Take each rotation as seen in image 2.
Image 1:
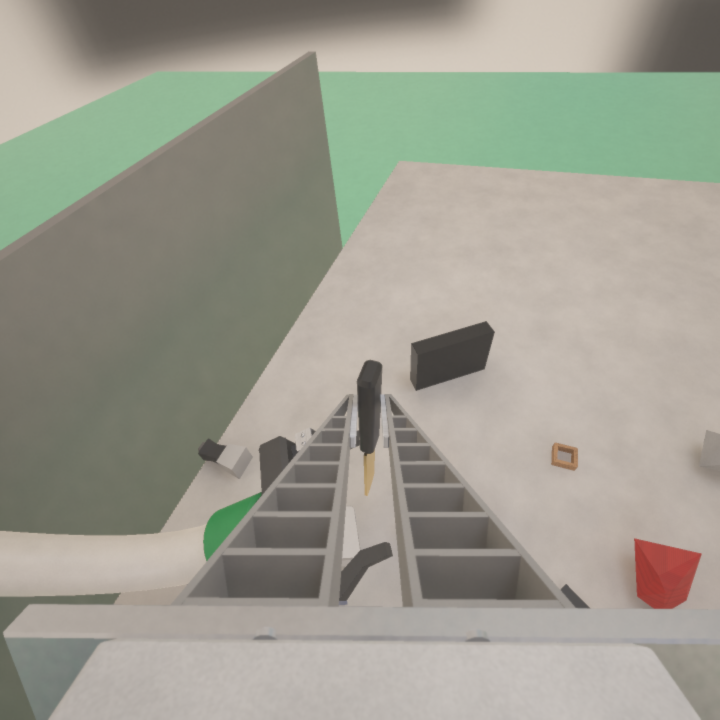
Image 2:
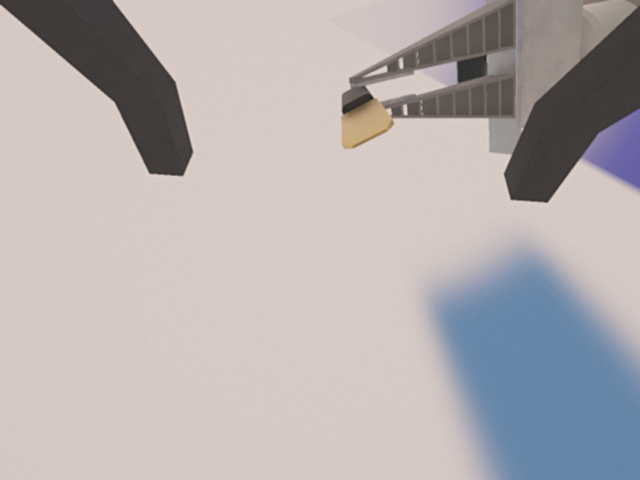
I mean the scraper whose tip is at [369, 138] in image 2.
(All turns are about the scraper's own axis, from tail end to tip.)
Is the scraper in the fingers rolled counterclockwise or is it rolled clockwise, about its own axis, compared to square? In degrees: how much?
Counterclockwise, 18.0 deg
